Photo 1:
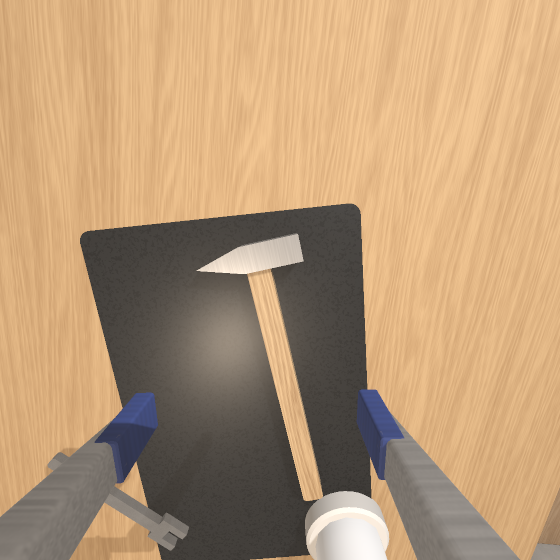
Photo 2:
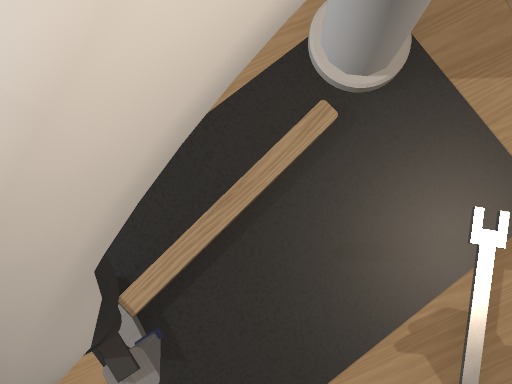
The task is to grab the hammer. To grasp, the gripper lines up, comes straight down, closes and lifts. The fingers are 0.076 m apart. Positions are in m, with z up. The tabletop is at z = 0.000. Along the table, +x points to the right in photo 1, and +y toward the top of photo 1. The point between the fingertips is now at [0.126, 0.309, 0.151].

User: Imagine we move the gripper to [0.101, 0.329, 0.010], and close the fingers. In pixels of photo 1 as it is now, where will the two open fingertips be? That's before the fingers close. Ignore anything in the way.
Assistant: [198, 281] and [284, 279]

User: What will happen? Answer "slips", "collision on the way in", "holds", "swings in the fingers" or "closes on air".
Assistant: holds

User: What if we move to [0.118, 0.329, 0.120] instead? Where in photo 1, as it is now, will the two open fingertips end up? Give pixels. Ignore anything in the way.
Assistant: [163, 329] and [323, 326]

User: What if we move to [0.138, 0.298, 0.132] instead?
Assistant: [203, 402] and [369, 400]

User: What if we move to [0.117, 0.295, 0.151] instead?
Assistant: [136, 441] and [330, 438]

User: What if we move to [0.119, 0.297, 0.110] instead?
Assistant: [180, 377] and [321, 375]
